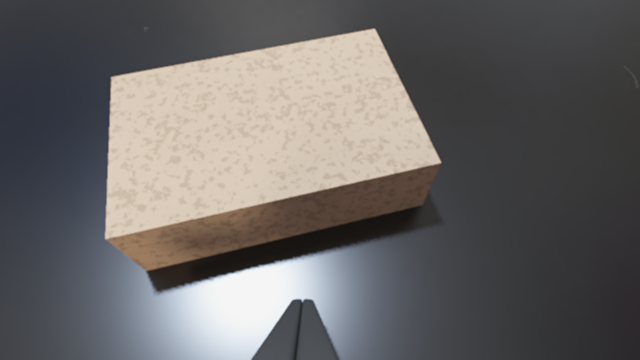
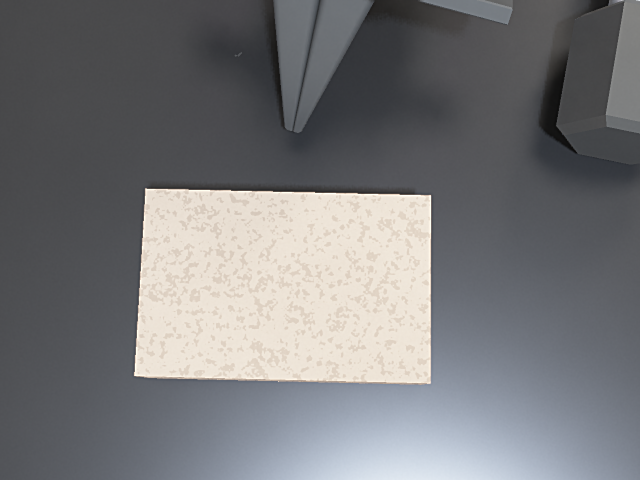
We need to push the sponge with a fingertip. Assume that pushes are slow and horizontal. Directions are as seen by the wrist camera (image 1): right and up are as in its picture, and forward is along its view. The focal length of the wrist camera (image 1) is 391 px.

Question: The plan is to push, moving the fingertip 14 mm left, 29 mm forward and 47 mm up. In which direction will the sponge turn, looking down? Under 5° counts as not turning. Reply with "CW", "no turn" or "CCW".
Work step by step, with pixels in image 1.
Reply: The push goes from [302, 303] to [268, 148].
In image 1, it goes mostly up.
The center of mass is at [268, 141].
The push's line passes through the center of mass.
Pushing up, through the center of mass, slides it with almost no turn.
Answer: no turn
